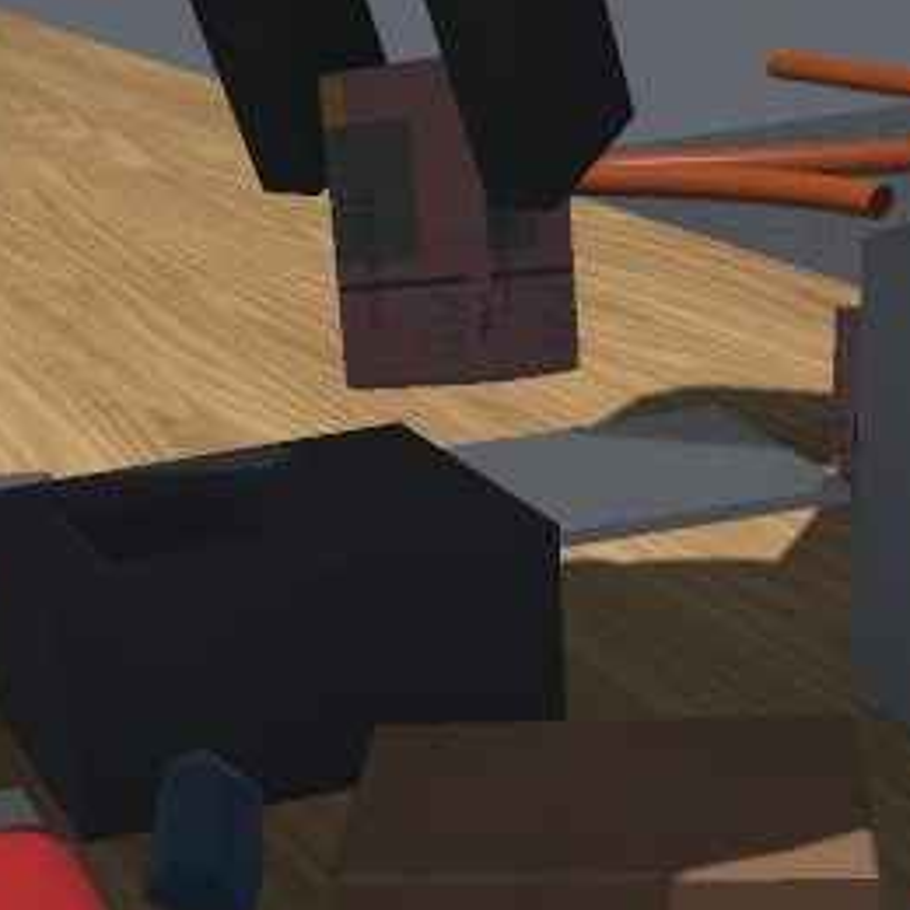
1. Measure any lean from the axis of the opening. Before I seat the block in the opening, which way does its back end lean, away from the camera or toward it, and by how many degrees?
Away from the camera, by 12 degrees.

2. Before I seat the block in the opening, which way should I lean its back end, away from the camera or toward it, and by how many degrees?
Toward the camera, by 12 degrees.

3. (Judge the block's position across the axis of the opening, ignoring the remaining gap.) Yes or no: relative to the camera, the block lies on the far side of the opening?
Yes

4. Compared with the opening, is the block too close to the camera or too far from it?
Too far

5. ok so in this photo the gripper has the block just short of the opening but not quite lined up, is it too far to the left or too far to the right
too far to the right

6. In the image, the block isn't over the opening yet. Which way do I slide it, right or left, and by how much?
Left, 32 mm

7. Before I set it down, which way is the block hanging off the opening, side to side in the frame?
Right
